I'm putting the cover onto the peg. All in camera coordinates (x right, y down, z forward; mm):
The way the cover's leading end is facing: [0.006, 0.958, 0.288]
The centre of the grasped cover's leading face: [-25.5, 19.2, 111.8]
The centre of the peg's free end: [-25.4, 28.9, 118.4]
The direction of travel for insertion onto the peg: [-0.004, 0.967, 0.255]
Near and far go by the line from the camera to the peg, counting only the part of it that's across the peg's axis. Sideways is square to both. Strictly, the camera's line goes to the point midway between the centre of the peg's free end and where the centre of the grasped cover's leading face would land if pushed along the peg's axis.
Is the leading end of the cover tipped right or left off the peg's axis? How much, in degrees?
right, 1°
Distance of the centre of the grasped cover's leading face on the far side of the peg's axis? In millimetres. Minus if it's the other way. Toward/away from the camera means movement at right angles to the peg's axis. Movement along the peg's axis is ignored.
-3.8
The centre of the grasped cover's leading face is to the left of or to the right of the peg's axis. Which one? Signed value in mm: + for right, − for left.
-1.1
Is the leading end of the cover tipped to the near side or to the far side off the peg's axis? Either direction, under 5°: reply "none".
none
